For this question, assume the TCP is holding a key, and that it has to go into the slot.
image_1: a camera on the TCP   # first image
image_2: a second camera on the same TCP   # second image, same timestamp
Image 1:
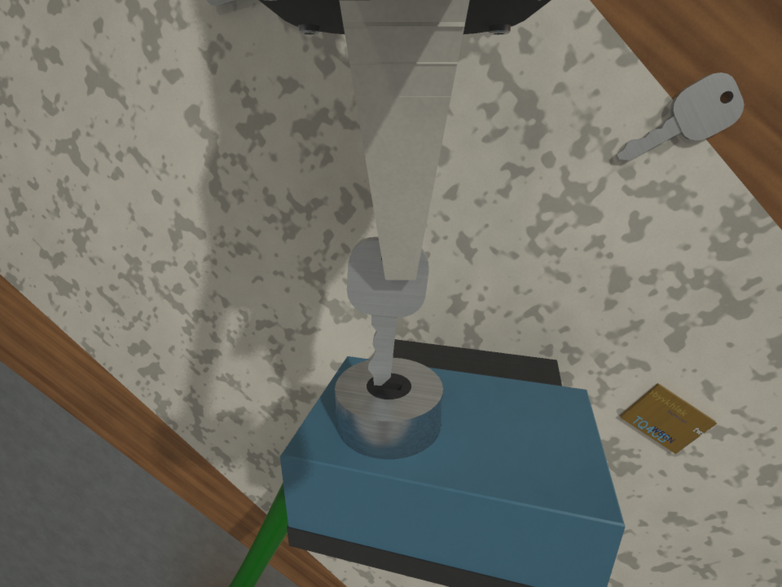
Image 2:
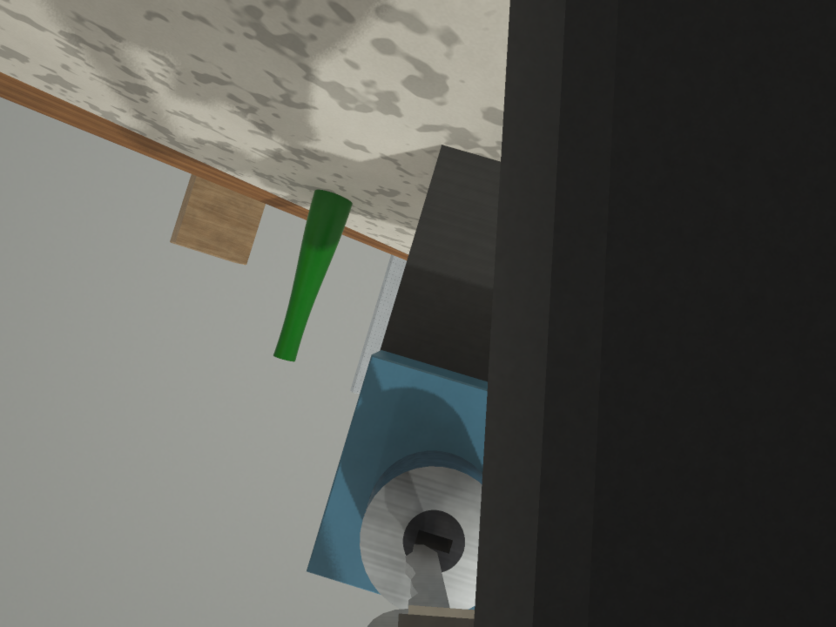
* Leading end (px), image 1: (377, 383)
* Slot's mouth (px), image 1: (389, 385)
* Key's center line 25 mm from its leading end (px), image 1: (385, 300)
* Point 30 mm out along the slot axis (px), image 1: (389, 286)
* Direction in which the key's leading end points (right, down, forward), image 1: [-0.09, 0.91, 0.40]
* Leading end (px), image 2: (418, 550)
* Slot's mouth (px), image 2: (433, 541)
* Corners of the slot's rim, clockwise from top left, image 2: (418, 529), (453, 540), (449, 553), (414, 543)
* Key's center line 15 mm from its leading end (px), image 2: (425, 594)
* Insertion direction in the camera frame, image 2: [0.01, 0.04, 1.00]
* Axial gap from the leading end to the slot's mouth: 2 mm
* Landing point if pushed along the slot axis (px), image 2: (418, 546)
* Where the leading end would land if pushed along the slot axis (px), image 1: (377, 388)
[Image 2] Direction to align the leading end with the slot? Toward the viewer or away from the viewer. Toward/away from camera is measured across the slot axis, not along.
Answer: Toward
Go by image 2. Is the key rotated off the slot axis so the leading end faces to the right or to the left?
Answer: Left
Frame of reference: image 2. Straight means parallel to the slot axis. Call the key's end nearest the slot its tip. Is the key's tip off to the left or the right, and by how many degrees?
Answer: The left, 5°
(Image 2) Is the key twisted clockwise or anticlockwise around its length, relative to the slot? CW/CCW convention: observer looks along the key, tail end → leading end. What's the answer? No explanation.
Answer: Anticlockwise
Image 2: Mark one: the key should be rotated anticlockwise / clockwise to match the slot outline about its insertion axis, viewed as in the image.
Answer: clockwise
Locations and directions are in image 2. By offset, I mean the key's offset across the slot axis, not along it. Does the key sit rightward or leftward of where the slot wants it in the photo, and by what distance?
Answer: Leftward, 3 mm
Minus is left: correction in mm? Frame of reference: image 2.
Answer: 3 mm
